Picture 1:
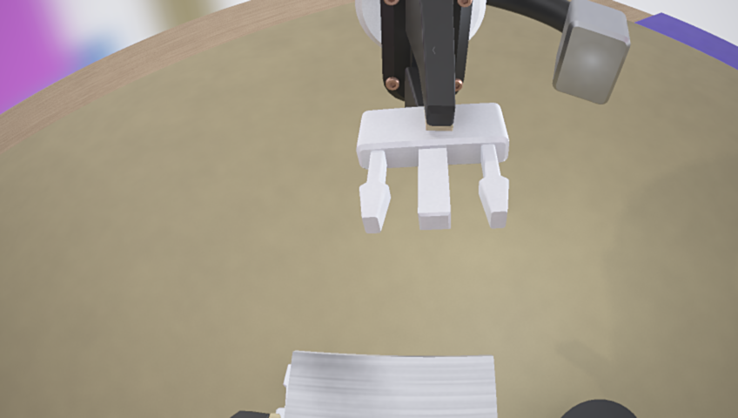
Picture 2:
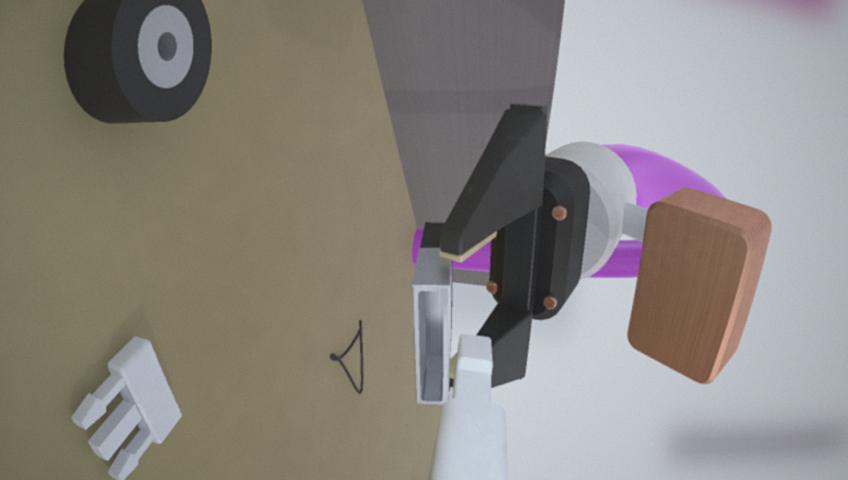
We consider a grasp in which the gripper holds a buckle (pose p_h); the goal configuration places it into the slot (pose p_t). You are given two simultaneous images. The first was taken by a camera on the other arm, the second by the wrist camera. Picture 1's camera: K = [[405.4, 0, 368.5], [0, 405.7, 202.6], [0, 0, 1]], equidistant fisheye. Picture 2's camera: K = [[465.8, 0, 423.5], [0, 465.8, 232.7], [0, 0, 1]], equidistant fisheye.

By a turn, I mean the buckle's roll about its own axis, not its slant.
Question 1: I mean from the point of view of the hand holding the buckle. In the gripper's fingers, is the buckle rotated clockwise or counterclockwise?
Clockwise
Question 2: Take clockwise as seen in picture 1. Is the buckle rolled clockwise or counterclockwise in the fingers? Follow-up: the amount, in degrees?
Counterclockwise, 7.4°
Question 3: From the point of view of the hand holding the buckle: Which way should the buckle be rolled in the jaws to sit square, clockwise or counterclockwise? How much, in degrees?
Counterclockwise, 7.4°
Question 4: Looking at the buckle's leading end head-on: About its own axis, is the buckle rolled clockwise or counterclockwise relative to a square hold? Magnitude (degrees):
Counterclockwise, 7.4°
